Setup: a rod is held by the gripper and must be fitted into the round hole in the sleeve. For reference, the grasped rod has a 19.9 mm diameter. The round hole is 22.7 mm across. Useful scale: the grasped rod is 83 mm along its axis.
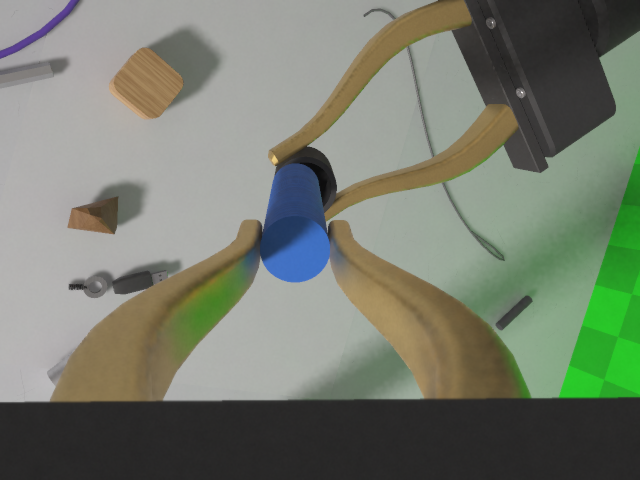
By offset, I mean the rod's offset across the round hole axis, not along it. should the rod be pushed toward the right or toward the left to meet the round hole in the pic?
toward the right
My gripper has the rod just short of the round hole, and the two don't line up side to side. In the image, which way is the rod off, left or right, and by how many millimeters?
Left, 3.9 mm
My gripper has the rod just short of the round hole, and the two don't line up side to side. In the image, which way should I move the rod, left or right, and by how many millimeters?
Right, 3.9 mm
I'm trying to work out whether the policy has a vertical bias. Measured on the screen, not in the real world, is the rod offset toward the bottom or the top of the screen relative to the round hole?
Top
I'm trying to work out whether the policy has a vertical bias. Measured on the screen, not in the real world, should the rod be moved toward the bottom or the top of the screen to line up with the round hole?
Bottom
